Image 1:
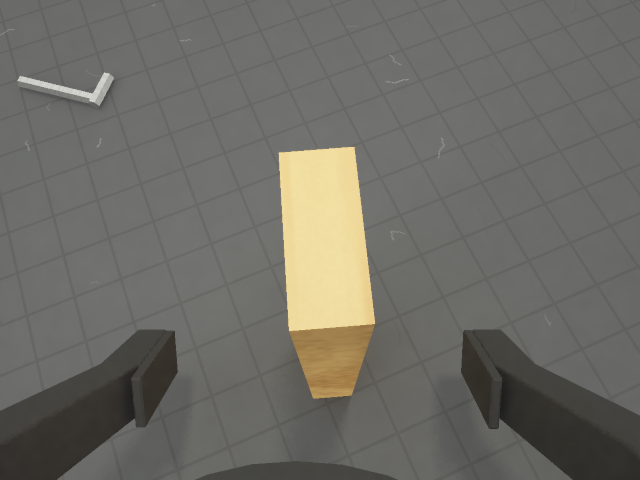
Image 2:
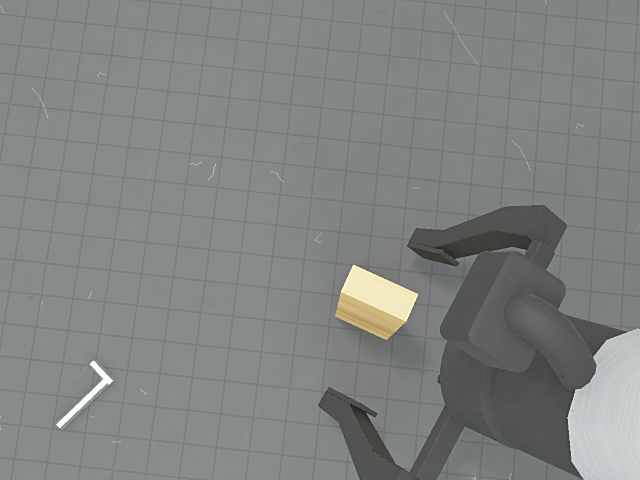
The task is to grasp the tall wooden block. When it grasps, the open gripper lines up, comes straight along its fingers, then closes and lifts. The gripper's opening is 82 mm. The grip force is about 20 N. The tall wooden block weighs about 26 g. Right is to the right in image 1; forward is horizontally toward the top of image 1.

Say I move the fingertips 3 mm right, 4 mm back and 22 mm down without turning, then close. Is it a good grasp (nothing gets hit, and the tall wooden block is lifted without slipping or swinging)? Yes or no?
Yes

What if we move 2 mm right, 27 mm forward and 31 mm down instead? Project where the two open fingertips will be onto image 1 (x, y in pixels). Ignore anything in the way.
(212, 290) and (440, 289)

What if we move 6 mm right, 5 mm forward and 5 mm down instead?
(202, 337) and (476, 337)

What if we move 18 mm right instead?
(240, 350) and (526, 350)

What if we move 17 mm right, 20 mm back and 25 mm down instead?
(243, 426) and (503, 427)

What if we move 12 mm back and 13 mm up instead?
(158, 390) and (478, 391)
